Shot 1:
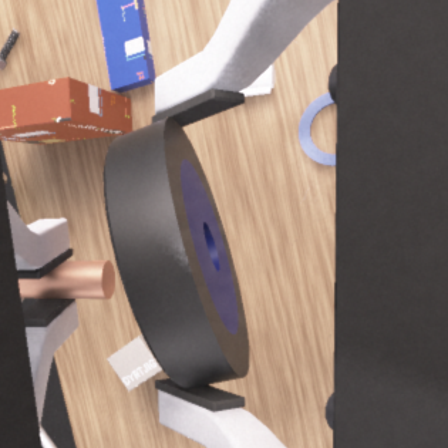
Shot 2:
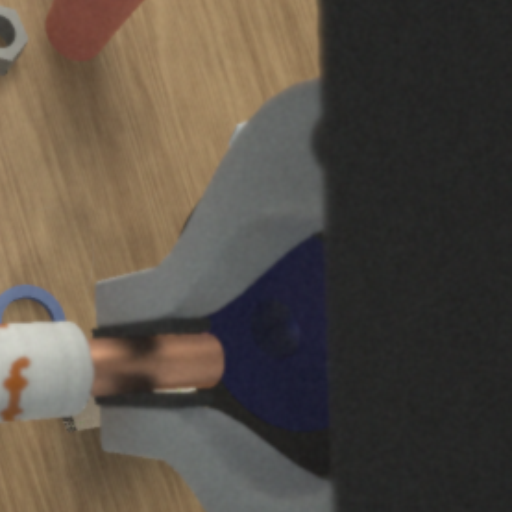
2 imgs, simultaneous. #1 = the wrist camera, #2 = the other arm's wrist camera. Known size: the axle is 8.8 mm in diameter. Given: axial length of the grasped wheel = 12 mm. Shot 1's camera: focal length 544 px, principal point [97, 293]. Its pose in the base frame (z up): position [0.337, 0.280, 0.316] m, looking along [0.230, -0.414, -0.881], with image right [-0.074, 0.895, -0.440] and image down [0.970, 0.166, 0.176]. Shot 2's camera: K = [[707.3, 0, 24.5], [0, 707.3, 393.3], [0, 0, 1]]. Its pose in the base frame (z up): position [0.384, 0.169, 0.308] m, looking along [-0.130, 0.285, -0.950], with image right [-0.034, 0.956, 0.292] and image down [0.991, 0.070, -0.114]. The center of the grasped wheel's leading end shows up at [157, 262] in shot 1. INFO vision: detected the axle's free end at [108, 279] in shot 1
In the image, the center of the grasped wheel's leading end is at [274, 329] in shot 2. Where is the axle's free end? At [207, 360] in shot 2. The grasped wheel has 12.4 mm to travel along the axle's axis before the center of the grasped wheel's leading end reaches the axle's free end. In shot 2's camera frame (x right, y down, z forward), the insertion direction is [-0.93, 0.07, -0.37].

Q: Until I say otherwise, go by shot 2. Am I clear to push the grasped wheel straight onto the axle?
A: No. Tilt the grasped wheel's tail end 14° down in the image and 5° towards the camera, pivoting on its leading end. Shift the grasped wheel 4.5 mm down in the image and 2.1 mm away from the camera. Then slide it straight on.
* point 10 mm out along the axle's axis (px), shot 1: [151, 279]
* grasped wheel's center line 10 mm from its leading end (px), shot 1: [202, 249]
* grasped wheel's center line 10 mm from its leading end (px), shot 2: [314, 314]
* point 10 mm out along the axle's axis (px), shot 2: [255, 357]
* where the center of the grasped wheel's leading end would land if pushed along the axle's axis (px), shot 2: [213, 332]
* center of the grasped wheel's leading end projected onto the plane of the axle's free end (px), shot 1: [103, 263]
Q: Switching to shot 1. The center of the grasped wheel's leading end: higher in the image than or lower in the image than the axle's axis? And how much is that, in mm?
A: higher, 3.7 mm
